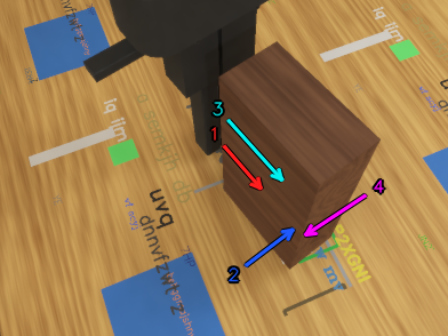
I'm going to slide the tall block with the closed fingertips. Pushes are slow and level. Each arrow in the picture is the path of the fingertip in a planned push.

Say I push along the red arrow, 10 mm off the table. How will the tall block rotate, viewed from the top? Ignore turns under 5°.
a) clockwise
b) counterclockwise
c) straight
c
